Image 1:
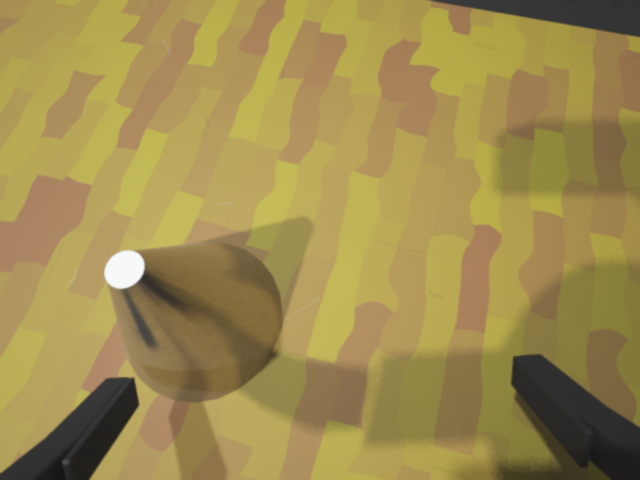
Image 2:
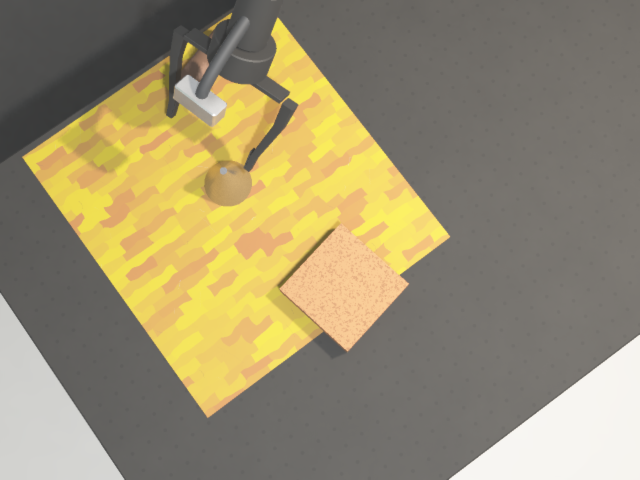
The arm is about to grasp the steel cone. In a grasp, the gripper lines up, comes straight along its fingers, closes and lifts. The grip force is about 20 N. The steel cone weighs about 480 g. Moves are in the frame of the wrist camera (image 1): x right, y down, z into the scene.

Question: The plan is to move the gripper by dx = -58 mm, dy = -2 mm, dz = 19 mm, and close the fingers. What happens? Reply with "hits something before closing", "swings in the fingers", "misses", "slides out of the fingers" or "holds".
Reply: slides out of the fingers

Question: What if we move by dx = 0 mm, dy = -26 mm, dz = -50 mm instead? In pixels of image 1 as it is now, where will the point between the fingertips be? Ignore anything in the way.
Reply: (329, 332)
